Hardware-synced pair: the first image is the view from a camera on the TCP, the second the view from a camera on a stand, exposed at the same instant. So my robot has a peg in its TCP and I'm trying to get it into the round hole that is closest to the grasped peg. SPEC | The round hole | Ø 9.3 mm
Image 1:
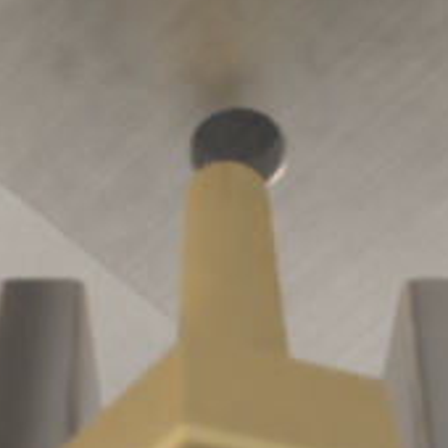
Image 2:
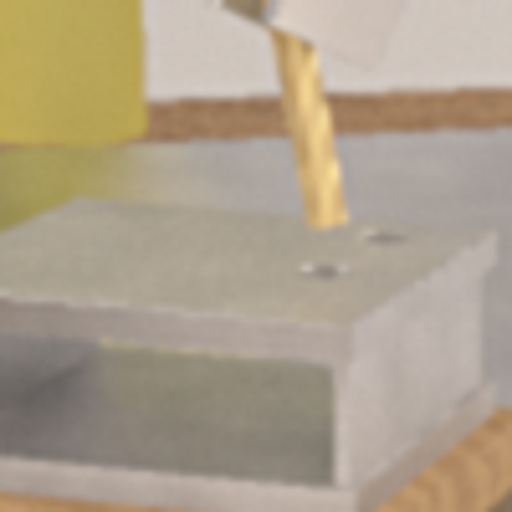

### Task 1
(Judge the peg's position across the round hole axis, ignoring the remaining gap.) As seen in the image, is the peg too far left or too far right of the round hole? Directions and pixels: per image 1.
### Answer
Too far left

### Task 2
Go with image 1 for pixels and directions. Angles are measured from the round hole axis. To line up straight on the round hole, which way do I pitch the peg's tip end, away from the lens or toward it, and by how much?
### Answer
Toward the lens, 11°
